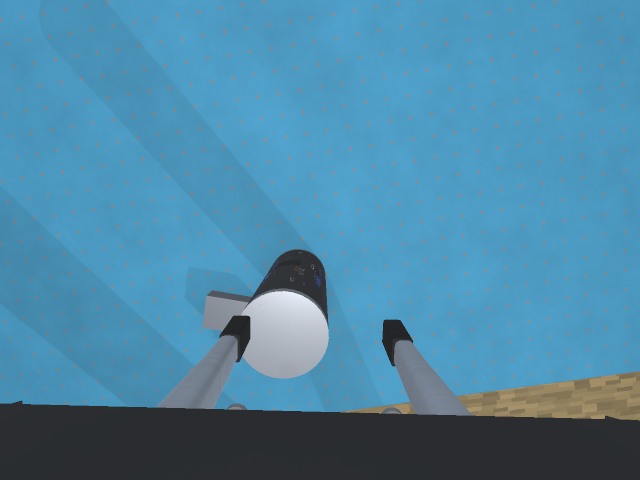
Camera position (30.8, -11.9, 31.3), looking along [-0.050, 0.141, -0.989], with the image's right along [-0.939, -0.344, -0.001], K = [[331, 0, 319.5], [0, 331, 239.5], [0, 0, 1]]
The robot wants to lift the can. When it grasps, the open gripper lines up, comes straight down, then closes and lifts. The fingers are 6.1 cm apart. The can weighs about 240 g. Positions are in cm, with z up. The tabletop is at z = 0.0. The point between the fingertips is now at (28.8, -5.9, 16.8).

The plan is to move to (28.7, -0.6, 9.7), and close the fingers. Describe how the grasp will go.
It slips out as the fingers close.
